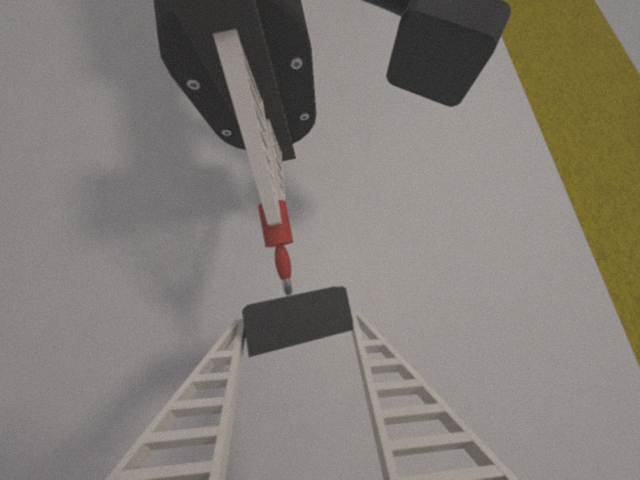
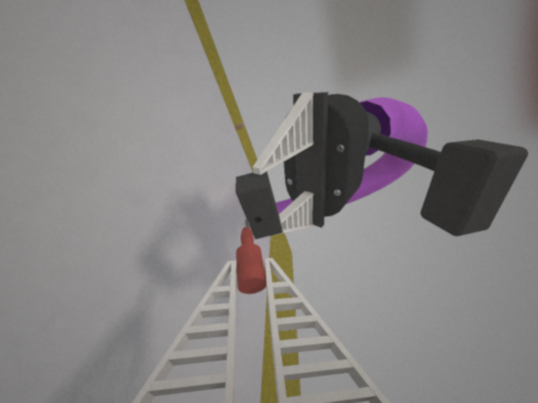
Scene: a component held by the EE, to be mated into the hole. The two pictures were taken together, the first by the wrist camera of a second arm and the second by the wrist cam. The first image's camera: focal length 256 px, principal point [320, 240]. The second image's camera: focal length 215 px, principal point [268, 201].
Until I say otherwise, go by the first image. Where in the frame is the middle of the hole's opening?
[285, 296]

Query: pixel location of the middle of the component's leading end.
[288, 294]

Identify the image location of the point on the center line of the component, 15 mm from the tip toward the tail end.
[282, 259]

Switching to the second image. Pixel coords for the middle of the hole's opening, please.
[257, 220]

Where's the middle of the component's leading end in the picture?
[245, 221]

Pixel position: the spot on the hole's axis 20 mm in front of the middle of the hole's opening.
[260, 248]

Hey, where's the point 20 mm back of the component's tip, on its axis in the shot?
[248, 249]

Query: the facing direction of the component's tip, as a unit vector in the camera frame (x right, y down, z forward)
[-0.16, -0.62, 0.77]

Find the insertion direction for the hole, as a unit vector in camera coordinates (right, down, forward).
[-0.11, -0.62, 0.78]

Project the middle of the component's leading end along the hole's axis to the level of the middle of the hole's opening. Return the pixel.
[245, 220]

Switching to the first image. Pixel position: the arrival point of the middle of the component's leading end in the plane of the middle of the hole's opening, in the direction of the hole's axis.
[289, 295]

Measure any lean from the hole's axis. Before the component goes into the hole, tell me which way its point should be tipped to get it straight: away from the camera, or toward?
Toward

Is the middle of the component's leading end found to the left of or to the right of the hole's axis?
right

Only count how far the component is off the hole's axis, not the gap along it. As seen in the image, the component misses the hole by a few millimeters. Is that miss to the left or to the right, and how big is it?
To the right, 1.3 mm

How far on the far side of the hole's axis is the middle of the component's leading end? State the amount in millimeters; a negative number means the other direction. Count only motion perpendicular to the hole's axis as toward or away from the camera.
7.0

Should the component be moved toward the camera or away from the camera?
toward the camera

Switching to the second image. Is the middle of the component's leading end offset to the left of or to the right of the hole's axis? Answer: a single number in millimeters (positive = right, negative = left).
-7.1

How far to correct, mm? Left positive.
-7.1 mm
